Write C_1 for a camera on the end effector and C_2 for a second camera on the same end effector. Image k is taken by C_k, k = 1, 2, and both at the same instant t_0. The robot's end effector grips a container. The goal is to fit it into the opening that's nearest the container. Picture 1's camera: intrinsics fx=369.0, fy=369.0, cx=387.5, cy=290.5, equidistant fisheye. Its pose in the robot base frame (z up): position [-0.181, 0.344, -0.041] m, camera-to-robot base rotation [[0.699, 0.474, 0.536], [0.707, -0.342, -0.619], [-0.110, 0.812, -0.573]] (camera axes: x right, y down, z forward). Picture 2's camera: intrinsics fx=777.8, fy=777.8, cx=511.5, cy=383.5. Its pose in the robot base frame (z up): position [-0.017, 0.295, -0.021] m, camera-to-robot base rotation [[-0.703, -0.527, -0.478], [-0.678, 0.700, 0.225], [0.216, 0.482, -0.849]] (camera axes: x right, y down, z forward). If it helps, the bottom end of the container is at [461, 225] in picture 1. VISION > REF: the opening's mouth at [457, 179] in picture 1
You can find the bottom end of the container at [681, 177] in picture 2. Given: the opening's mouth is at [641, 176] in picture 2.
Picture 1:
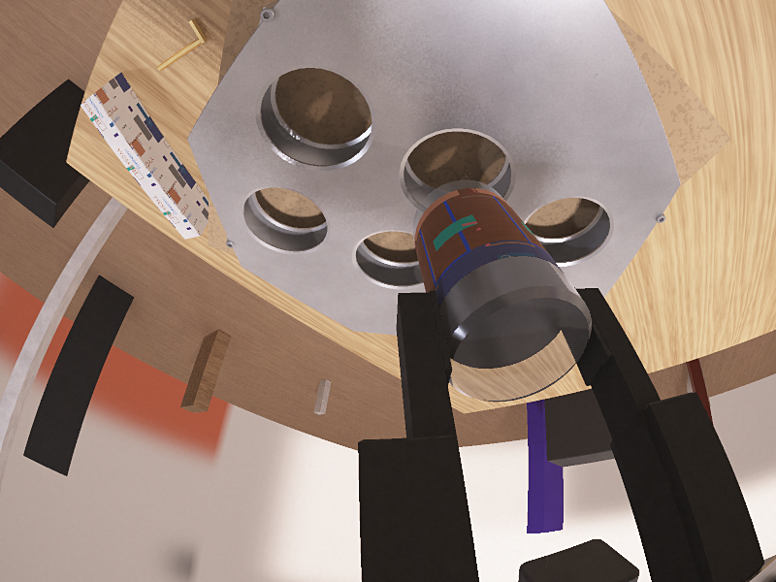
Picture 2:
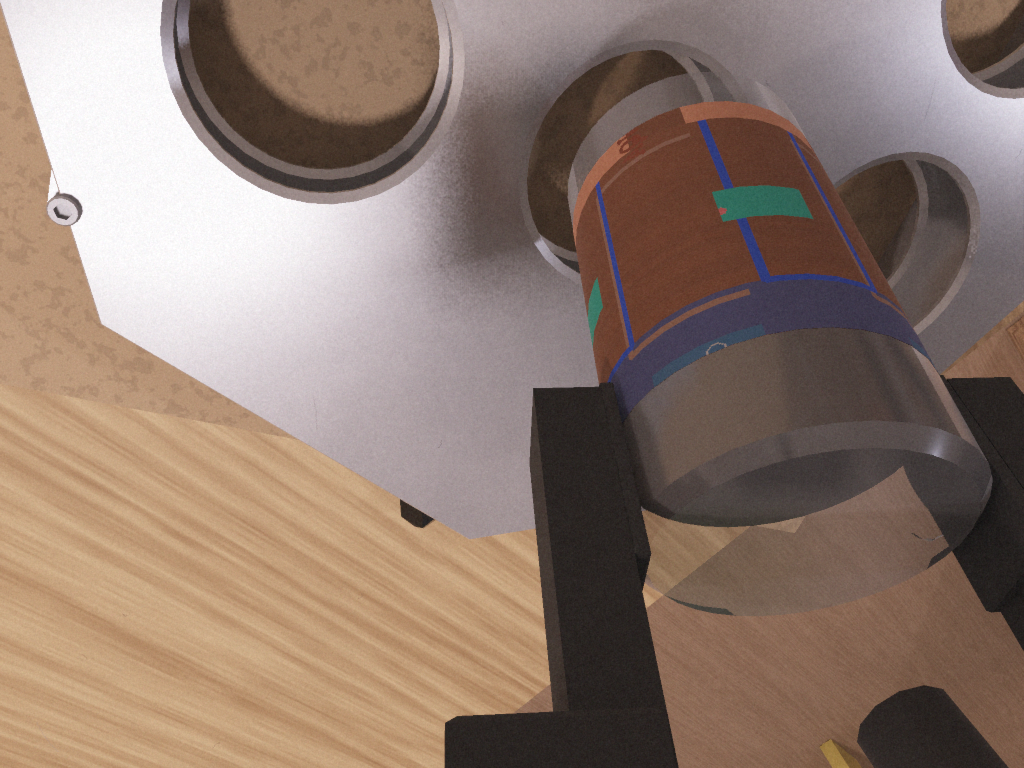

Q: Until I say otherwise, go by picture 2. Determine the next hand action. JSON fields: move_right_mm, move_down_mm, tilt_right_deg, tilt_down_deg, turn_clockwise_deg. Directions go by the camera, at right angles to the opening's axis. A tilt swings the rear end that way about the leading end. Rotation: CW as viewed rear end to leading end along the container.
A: {"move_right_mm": 1.9, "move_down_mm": 6.2, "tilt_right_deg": 9, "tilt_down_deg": -19, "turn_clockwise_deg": 0}
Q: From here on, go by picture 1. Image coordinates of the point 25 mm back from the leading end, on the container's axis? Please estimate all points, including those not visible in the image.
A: [475, 254]
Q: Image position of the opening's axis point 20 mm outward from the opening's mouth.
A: [458, 207]
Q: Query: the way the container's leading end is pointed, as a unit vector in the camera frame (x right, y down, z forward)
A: [-0.06, -0.59, 0.81]
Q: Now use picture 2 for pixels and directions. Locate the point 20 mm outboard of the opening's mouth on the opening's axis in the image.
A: [677, 202]
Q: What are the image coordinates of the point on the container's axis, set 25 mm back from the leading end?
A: [710, 263]
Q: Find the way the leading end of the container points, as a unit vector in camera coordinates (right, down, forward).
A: [-0.05, -0.75, 0.66]
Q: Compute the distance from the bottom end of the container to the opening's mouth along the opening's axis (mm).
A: 24.9 mm
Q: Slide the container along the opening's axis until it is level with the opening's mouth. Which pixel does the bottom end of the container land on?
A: [635, 147]
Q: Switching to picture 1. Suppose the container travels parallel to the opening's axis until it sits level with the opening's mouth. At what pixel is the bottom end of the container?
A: [459, 189]
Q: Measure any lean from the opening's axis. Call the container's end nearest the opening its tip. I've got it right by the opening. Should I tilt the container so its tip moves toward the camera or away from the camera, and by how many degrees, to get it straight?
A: Tip toward the camera, 17°
